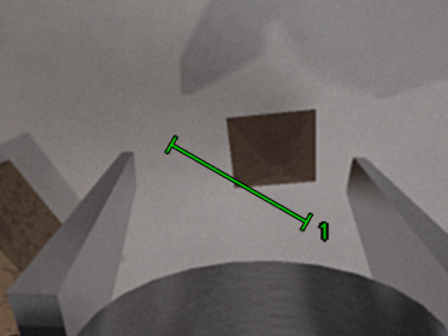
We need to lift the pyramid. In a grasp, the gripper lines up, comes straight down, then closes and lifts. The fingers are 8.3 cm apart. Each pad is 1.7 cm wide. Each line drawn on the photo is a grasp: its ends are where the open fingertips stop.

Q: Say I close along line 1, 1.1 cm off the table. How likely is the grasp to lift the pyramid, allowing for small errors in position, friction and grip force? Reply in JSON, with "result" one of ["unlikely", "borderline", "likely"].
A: {"result": "unlikely"}
